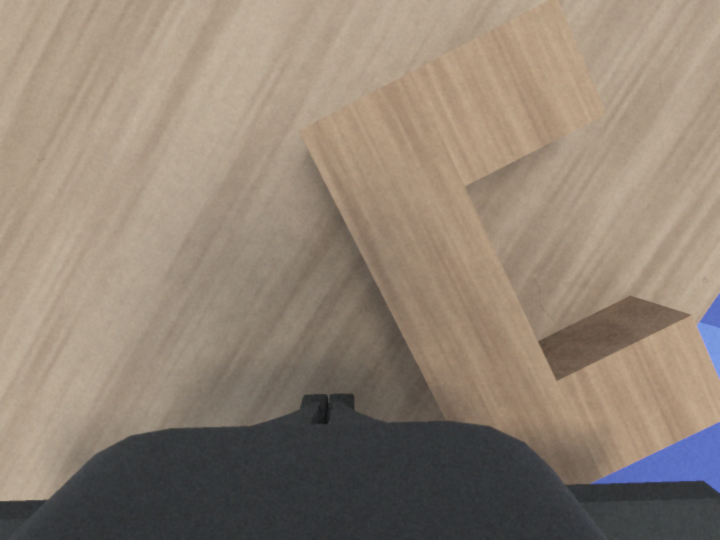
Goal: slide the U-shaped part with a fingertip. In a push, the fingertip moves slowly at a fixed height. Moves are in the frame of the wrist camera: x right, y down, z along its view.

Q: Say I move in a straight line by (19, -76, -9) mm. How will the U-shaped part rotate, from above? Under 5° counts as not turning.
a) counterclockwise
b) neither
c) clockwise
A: c

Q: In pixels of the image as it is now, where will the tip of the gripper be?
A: (409, 113)

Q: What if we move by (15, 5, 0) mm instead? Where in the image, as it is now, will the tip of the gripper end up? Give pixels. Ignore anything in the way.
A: (386, 442)
